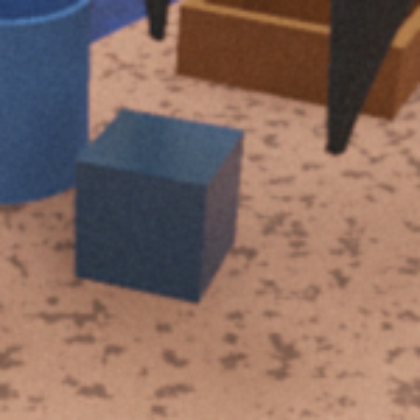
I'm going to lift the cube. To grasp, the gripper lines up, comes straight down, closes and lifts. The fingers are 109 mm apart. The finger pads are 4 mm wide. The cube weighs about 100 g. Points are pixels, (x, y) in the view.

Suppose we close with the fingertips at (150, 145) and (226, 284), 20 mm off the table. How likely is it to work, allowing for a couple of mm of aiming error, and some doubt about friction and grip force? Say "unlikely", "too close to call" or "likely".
too close to call
